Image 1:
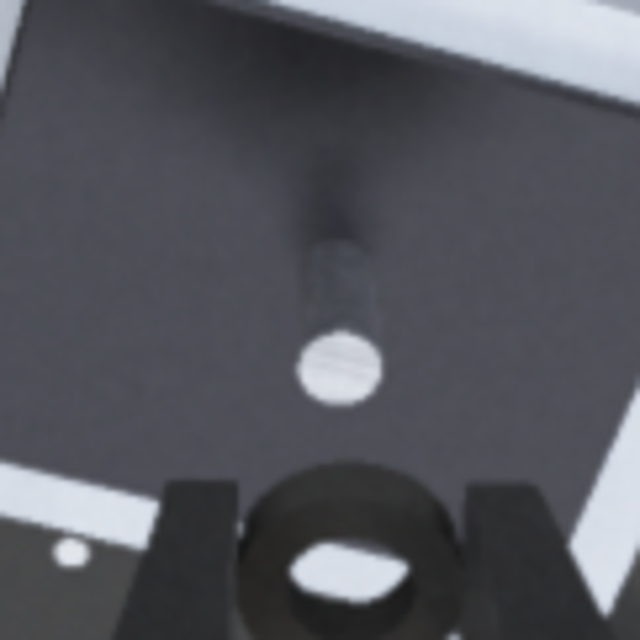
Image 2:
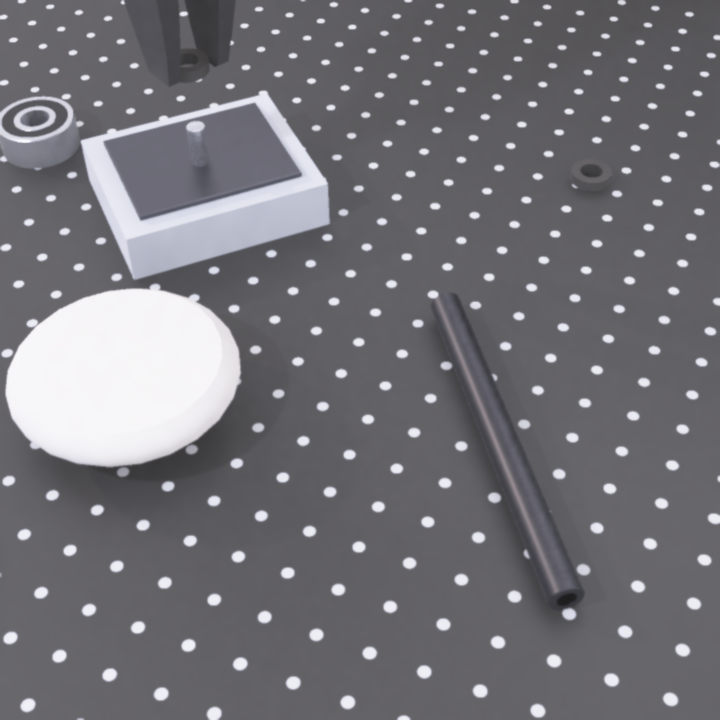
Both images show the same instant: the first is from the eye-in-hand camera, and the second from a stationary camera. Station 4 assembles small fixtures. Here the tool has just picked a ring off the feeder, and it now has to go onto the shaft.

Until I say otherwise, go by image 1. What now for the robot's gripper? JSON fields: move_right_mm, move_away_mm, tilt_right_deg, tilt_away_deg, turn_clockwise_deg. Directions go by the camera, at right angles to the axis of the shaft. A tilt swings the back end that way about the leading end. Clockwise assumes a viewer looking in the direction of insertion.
{"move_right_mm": 0.0, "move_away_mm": 0.0, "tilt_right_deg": 0, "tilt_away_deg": 0, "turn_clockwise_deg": 0}
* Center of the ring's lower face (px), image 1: (347, 551)
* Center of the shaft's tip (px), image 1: (340, 369)
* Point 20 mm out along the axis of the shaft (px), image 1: (347, 536)
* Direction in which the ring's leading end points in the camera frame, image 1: [0.02, -0.43, 0.90]
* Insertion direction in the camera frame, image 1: [0.02, -0.43, 0.90]
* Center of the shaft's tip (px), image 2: (195, 126)
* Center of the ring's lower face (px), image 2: (187, 71)
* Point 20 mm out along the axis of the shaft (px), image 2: (188, 75)
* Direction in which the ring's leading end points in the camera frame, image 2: [0.02, 0.70, 0.72]
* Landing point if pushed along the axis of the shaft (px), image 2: (195, 126)
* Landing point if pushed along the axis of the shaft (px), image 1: (340, 369)
